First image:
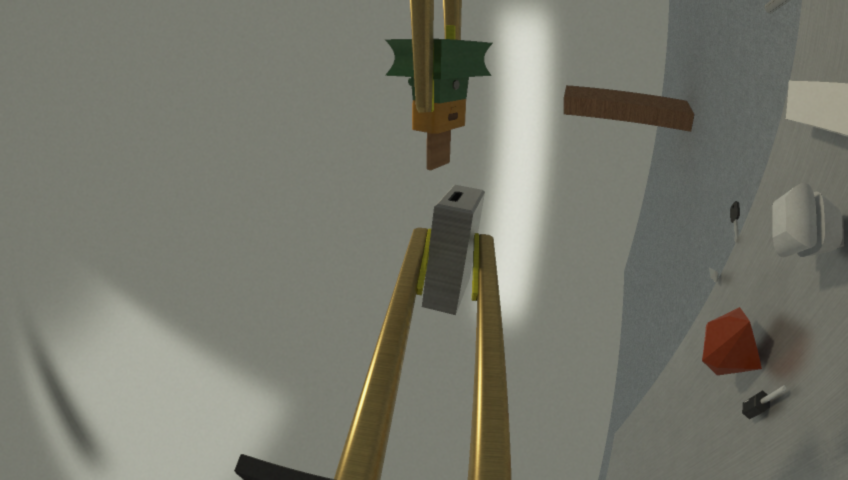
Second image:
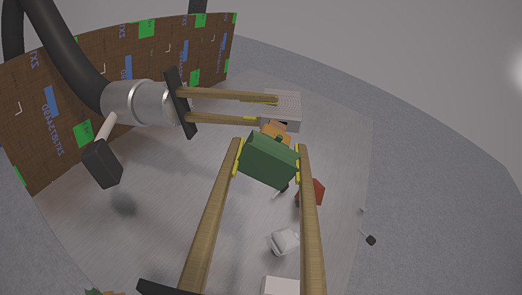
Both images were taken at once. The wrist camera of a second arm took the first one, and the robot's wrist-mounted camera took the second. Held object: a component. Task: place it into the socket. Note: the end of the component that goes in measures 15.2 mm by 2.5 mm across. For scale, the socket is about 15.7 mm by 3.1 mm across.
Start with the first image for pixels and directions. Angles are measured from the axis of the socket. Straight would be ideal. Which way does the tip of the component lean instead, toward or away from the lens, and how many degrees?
Away from the lens, 7°

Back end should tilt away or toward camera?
away

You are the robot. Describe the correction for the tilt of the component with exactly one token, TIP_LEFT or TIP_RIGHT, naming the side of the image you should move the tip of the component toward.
TIP_LEFT

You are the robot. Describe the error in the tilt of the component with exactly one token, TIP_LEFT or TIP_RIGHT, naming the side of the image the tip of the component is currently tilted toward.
TIP_RIGHT

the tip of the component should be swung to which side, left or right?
left

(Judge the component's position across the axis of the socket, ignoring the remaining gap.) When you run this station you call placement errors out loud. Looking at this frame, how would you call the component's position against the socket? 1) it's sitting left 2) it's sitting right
1

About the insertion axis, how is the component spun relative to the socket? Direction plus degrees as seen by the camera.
CW 21°

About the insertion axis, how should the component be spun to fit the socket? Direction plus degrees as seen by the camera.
CCW 21°

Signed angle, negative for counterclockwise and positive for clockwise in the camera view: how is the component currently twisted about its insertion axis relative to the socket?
21°

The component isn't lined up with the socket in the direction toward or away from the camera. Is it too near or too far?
Too far

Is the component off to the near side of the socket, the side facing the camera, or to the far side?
far

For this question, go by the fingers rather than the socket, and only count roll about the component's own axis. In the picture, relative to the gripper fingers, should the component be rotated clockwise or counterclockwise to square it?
It should be rotated counterclockwise.
